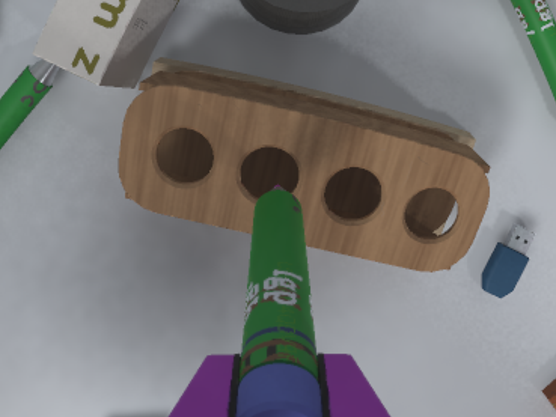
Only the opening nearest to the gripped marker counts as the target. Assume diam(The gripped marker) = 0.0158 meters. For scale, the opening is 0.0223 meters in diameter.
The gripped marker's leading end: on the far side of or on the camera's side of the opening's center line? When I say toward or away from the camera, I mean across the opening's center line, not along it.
far side
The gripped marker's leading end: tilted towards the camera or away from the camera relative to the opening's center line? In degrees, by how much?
towards, 1°
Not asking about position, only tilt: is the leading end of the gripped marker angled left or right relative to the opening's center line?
left
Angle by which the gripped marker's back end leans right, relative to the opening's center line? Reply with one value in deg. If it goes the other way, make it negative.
+2
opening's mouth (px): [269, 176]
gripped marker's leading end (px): [277, 186]
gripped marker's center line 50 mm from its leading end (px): [278, 252]
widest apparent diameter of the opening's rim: 60 px
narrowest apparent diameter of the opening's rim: 56 px
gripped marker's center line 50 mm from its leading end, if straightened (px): [271, 249]
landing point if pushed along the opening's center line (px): [278, 183]
